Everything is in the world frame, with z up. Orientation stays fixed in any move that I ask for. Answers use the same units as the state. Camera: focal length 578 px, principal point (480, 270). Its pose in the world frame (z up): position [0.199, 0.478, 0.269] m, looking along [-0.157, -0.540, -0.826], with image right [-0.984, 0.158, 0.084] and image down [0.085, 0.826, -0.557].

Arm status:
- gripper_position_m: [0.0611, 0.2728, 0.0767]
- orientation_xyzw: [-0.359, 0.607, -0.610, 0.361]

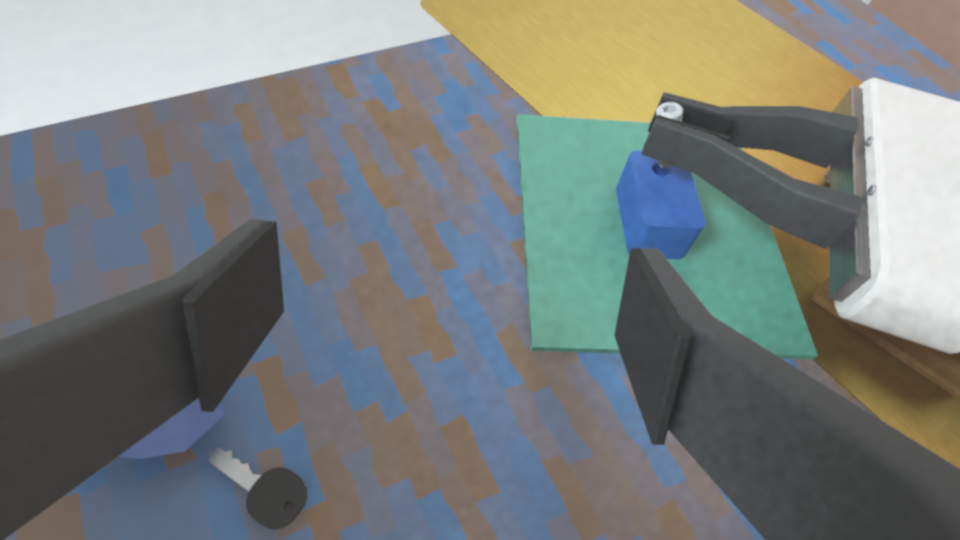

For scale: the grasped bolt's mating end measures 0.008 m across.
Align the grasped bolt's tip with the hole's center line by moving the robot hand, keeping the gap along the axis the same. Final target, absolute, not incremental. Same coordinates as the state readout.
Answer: [0.0618, 0.2726, 0.0767]

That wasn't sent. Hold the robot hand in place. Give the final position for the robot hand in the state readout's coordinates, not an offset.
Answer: [0.0611, 0.2728, 0.0767]
